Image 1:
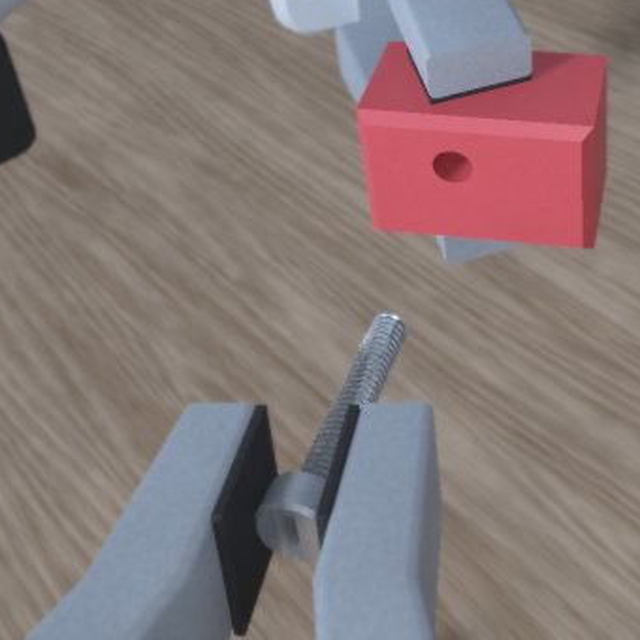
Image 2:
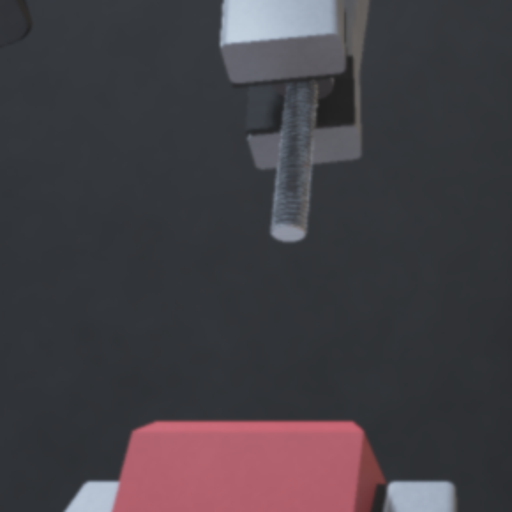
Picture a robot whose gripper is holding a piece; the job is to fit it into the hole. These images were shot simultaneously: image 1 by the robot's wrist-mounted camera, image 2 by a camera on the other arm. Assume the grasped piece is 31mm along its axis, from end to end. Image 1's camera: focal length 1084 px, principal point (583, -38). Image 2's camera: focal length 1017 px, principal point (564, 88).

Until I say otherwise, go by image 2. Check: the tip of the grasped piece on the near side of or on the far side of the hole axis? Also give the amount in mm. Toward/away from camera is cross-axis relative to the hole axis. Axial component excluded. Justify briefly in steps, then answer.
Image 2: leading end at (288, 234), hole at (248, 461)
Image 1: leading end at (390, 326), hole at (452, 167)
Let g be the gap along the axis, d the offset away from image 2's camera, and s the offset to the right in image 2
s ≈ -0.5 mm
In image 2 it looks 30.7 mm out along the axis: 0.95 g - 0.3 d = 30.7
In image 1 it looks -0.9 mm across the axis (right is positive): 0.82 d + 0.58 s = -0.9
Solving: g = 32.1 mm, d = -0.7 mm
Answer: near side, 0.7 mm
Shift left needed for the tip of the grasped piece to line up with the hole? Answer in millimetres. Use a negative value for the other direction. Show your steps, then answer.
Leading end at (288, 234), hole at (248, 461)
Gap along the axis ≈ 31.9 mm
Pushed straight in, it lands at (244, 459)
Its miss has a component of 4.4 px left
Scale that way ≈ 8.32 px/mm
Offset = 4.4 / 8.32 = 0.5 mm
Answer: -0.5
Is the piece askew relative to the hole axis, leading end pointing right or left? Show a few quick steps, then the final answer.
Leading end at (288, 234)
20 mm back along its center line: (299, 117)
If it were straight, that would be at (310, 121)
The difference has a component of 11.3 px left
At about 6.64 px/mm, that's 11.3 / 6.64 = 1.7 mm
Its rear end leans asin(1.7 / 20) = 5° that way, so its leading end points right
Answer: right
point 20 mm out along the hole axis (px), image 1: (420, 261)
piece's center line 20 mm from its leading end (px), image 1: (331, 453)
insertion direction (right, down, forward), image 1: [0.13, -0.51, 0.85]
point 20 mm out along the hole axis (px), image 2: (277, 313)
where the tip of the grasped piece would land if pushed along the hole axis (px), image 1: (447, 165)
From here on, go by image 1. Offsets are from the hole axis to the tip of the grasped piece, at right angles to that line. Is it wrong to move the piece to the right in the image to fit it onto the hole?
No
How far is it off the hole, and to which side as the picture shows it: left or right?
0.9 mm to the left
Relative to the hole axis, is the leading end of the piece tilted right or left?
right
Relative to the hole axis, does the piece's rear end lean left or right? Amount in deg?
left, 5°
